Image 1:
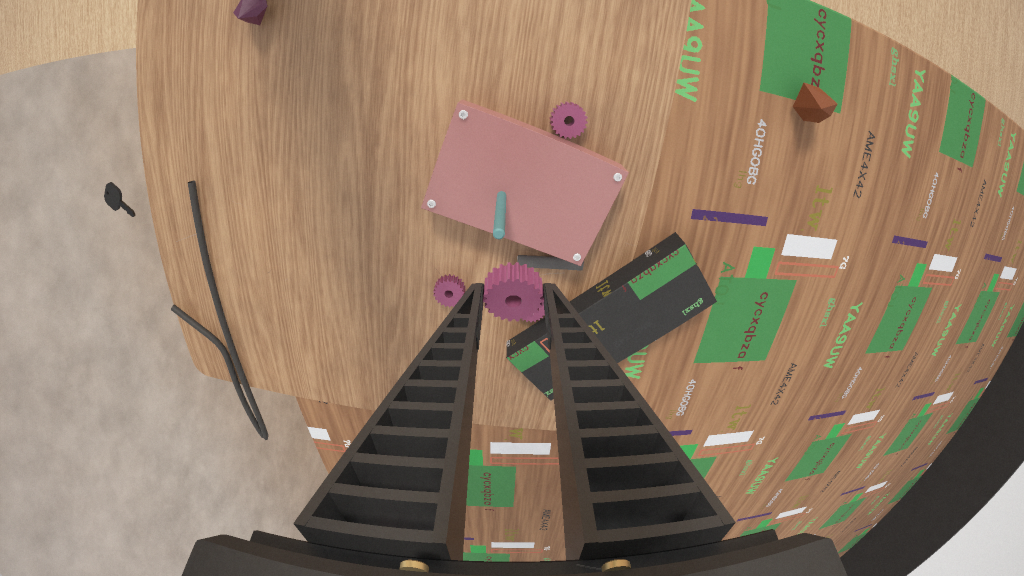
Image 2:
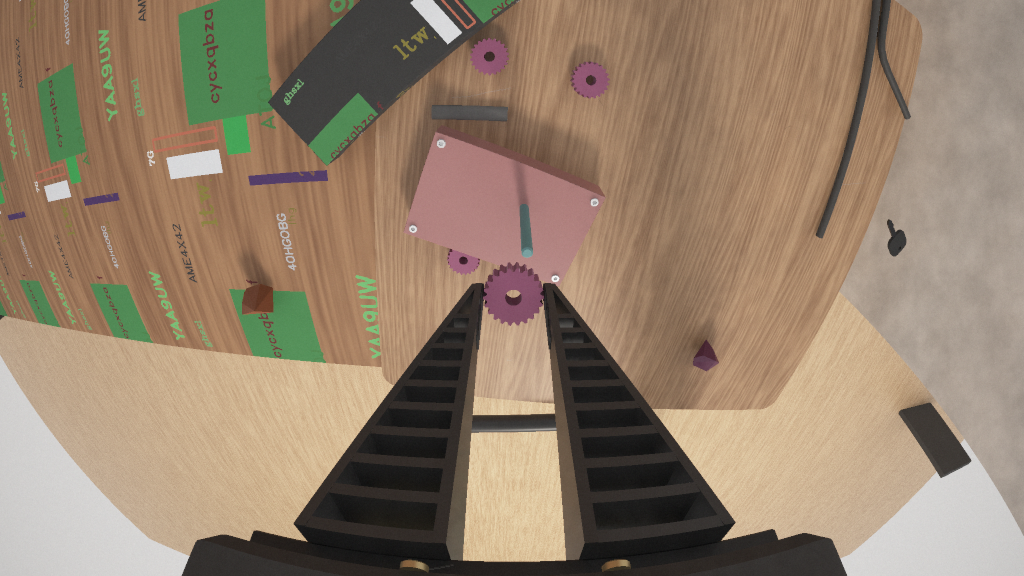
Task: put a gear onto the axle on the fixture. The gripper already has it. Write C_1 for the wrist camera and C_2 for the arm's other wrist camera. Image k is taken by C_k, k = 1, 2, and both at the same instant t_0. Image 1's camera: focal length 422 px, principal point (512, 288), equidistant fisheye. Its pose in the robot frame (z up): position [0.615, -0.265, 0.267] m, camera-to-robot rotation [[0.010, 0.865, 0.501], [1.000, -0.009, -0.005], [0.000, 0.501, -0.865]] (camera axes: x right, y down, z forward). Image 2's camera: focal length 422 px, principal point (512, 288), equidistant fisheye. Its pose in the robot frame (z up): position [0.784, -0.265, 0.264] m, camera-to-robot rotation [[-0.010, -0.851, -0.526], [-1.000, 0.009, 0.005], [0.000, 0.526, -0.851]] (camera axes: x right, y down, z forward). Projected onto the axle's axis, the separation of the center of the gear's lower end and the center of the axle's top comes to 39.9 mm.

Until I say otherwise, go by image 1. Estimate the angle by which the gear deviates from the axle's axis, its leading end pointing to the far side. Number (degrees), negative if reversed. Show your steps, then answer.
Leading end at (513, 284)
10 mm back along its center line: (513, 302)
If it were straight, that would be at (513, 297)
The difference has a component of 5.4 px to the far side
At about 2.3 px/mm, that's 5.4 / 2.3 = 2.3 mm
Its back end leans asin(2.3 / 10) = 13° that way, so its leading end points to the near side
Answer: -13
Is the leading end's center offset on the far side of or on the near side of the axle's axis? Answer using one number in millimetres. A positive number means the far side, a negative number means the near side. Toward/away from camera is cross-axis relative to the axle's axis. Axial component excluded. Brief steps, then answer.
Image 1: leading end at (513, 284), axle at (498, 234)
Image 2: leading end at (513, 290), axle at (527, 253)
Let g be the gap along the axis, d the offset away from image 1's camera, and s the offset to the right in image 1
s ≈ 6.9 mm
In image 1 it looks 18.8 mm out along the axis: 0.39 g + 0.92 d - 0.04 s = 18.8
In image 2 it looks 13.9 mm out along the axis: 0.46 g - 0.88 d - 0.1 s = 13.9
Solving: g = 39.4 mm, d = 4.0 mm
Answer: 4.0
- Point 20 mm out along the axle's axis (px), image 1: (497, 252)
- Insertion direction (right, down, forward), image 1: [0.00, -0.50, 0.87]
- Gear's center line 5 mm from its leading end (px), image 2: (513, 294)
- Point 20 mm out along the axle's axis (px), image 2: (528, 274)
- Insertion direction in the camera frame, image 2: [0.00, -0.53, 0.85]
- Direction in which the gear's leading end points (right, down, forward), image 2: [0.00, -0.31, 0.95]
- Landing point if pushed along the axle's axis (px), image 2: (513, 245)
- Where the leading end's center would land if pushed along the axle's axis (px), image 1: (513, 242)
